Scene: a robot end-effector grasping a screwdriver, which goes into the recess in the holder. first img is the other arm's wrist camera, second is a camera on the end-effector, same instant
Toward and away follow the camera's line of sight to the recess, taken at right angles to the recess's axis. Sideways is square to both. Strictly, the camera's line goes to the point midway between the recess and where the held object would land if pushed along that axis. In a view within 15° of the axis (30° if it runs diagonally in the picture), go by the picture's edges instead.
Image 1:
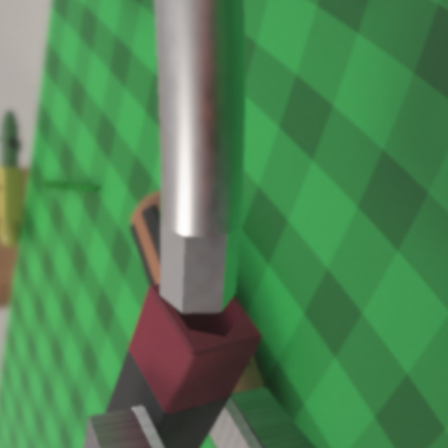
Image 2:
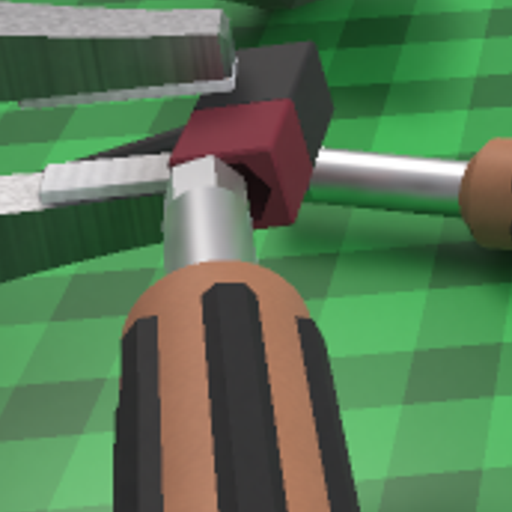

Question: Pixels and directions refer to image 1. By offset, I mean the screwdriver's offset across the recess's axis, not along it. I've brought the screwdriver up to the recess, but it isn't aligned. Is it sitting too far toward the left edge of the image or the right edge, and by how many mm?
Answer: The left edge, 2 mm
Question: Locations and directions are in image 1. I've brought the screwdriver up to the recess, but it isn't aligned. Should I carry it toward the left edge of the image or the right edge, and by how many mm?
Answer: The right edge, 2 mm
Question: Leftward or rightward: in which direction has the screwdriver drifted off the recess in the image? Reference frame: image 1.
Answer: Leftward
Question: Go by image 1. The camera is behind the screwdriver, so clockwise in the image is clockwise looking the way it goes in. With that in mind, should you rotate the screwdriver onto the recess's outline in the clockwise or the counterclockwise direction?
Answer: Rotate it in the clockwise direction.
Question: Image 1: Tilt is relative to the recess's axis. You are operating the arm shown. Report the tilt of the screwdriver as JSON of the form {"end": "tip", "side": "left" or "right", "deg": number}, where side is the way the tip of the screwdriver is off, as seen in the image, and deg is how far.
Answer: {"end": "tip", "side": "right", "deg": 16}
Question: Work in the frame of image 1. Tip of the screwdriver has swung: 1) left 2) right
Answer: 2
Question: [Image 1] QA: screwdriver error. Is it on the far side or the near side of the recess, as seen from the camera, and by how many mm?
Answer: Near side, 3 mm
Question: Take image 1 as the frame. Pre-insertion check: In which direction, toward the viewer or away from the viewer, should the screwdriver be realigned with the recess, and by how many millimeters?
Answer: Away from the viewer, 3 mm
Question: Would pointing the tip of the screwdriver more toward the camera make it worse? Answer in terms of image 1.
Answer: Yes
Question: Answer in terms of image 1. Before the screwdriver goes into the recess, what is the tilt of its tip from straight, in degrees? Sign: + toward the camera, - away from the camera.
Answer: +7°
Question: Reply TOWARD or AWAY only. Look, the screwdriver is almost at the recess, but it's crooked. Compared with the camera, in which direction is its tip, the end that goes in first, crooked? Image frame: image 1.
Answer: TOWARD
